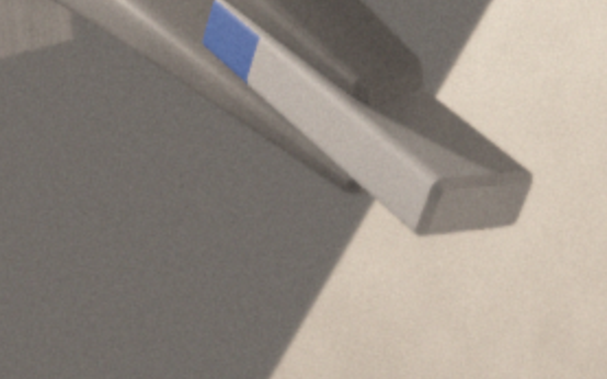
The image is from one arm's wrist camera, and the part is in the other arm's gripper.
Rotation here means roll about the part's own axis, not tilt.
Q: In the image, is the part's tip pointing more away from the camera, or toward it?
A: Toward
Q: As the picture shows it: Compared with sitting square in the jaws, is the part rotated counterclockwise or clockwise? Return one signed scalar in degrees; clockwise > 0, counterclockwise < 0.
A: 17
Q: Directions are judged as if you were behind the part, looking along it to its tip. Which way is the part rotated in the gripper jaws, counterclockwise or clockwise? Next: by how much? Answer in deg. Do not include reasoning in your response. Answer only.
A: Counterclockwise, 17°
